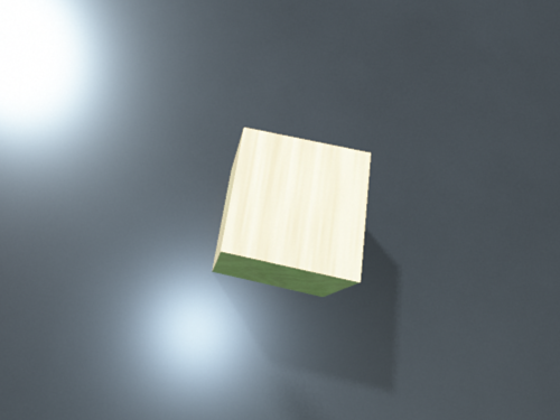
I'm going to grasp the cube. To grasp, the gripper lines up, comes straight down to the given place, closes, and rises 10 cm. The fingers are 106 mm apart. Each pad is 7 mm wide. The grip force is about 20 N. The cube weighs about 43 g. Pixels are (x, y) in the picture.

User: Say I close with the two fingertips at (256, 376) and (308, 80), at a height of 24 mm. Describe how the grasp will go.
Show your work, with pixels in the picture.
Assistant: Way in: clear.
The fingers overlap it by 17 mm from their tips.
Width at the pads: 41 mm
Once gripped, the pads press on it head-on.
Weight: about 43 g
Center of mass: (285, 216), 1 mm horizontally from the middle of where it's gripped
The pads can hold that.
Answer: It's held firmly, and lifts cleanly.
